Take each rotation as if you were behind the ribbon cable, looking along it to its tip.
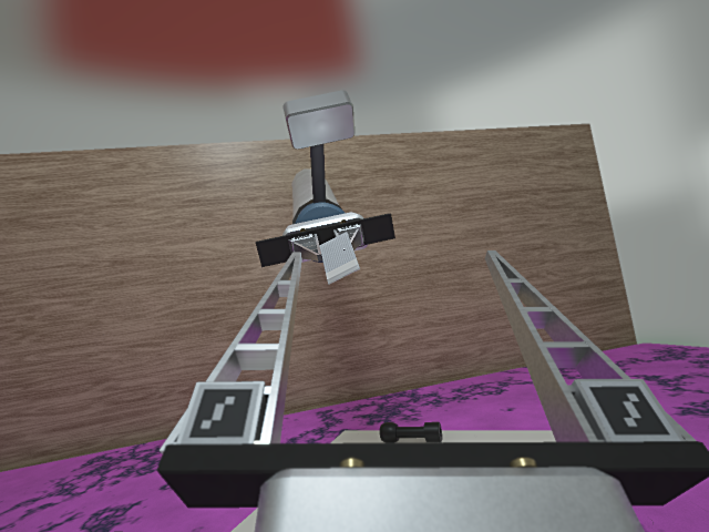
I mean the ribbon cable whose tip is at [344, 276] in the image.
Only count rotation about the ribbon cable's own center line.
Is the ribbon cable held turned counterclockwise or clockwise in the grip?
clockwise
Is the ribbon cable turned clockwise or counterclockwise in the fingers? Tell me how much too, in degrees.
clockwise, 18 degrees
